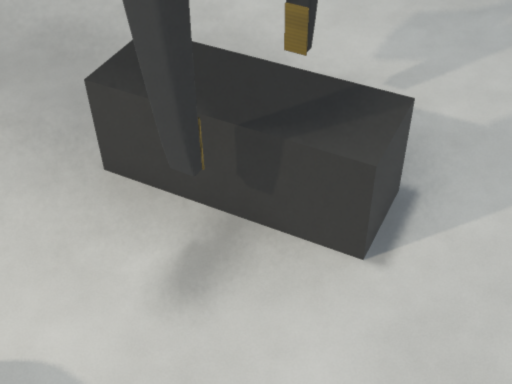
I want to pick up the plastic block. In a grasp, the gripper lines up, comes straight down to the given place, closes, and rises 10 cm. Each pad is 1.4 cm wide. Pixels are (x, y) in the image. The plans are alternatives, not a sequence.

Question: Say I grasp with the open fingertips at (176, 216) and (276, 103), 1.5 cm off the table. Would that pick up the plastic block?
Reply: Yes.

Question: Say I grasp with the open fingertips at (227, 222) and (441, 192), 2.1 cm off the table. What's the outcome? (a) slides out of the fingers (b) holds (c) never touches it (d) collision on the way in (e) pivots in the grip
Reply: a

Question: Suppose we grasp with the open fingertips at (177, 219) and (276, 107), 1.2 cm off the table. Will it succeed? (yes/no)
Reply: yes

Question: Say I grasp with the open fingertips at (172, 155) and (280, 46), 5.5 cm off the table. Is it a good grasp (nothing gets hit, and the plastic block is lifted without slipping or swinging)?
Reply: Yes

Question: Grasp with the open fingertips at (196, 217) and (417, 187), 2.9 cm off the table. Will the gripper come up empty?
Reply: Yes

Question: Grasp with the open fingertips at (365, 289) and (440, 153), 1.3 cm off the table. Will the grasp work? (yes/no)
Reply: no

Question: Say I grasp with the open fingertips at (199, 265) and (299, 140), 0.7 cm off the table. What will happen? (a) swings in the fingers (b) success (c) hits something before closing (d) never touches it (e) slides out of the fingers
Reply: b

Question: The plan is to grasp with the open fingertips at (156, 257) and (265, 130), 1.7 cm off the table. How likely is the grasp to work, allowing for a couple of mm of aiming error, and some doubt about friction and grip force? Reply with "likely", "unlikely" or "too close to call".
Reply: unlikely

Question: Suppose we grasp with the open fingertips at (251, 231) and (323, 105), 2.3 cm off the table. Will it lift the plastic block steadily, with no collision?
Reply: Yes

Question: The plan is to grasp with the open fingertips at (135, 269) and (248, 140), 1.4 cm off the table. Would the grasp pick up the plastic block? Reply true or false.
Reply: false

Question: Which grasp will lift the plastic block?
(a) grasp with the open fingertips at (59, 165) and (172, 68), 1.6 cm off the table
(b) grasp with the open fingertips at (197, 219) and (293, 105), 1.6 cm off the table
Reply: (b)
